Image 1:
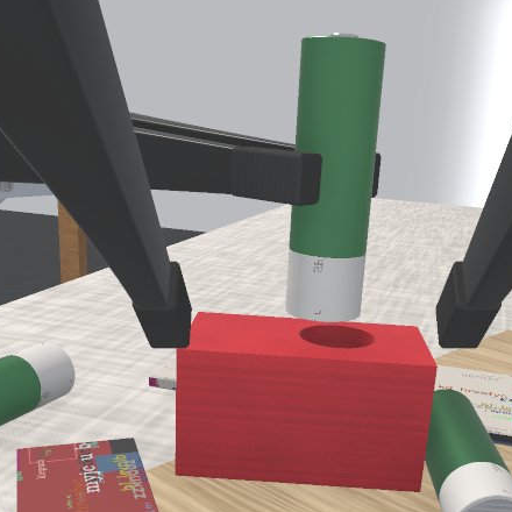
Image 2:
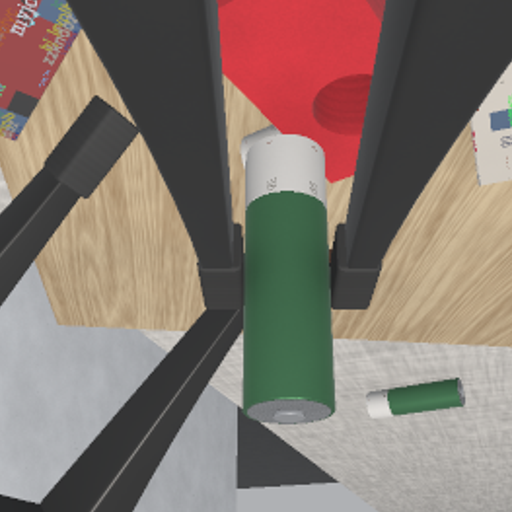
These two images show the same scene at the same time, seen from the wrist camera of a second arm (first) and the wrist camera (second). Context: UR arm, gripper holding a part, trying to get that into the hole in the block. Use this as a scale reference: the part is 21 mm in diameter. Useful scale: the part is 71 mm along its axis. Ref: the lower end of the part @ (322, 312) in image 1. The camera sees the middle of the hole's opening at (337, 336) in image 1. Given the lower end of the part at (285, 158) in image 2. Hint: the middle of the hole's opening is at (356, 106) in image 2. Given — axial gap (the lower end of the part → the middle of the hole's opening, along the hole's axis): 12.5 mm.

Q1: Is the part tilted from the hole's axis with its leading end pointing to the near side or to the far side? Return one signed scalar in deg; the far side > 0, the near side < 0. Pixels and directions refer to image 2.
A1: 0
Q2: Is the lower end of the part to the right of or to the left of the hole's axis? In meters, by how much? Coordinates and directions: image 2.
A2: Left, 0.0196 m
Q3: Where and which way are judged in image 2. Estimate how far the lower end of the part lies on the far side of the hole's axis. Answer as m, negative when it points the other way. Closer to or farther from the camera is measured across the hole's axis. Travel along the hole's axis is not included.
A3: 0.0038
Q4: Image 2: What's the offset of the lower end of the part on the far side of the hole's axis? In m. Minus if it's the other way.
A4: 0.0038
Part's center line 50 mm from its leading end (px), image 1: (337, 125)
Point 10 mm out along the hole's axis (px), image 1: (339, 305)
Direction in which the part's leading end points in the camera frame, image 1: [-0.06, 0.95, 0.32]
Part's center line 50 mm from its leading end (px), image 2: (287, 331)
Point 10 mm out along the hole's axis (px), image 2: (358, 136)
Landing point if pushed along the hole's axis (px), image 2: (284, 120)
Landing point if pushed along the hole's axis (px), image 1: (319, 354)
